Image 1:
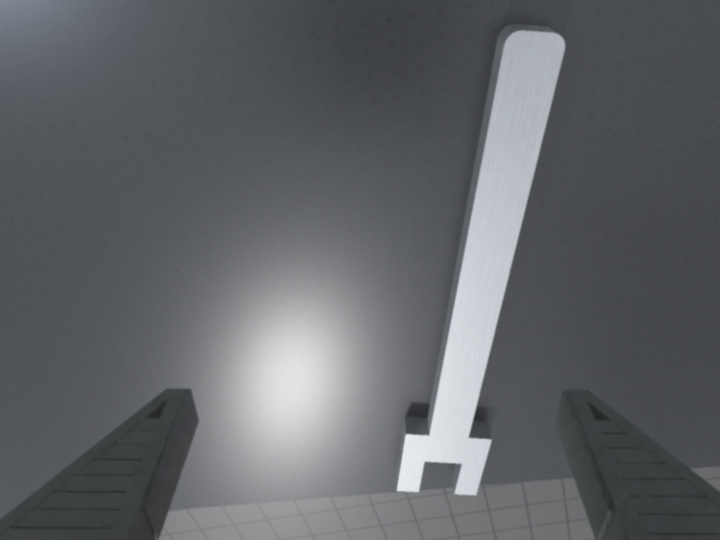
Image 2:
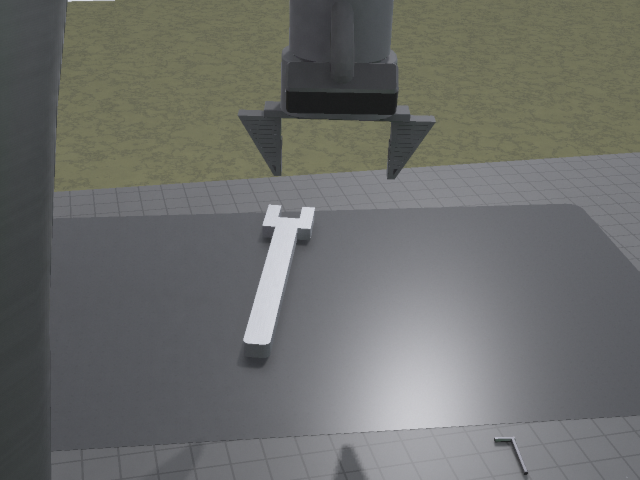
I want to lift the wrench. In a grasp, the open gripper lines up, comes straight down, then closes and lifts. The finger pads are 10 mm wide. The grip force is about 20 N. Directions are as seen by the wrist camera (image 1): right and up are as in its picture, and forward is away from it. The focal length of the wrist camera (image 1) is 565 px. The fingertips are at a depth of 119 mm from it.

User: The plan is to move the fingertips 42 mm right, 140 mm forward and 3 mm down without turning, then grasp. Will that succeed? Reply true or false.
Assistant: true

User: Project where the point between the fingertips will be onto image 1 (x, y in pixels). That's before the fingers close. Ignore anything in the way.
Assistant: [459, 339]

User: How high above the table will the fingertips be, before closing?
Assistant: 8 mm
